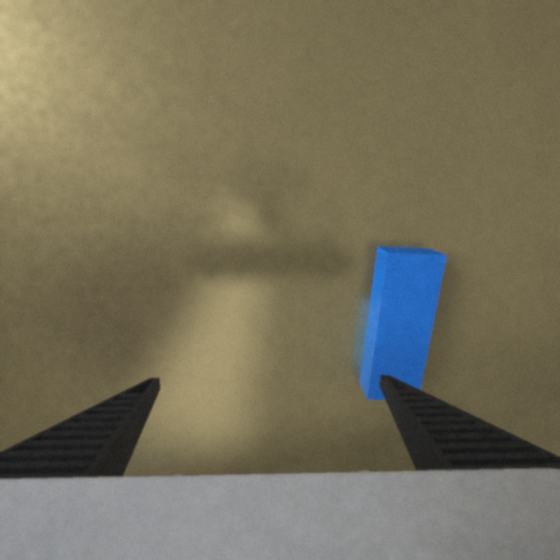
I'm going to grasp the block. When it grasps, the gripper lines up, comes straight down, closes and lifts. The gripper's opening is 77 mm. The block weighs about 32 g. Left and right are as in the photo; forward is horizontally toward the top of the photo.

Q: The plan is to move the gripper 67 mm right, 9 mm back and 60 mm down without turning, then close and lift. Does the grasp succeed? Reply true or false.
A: true
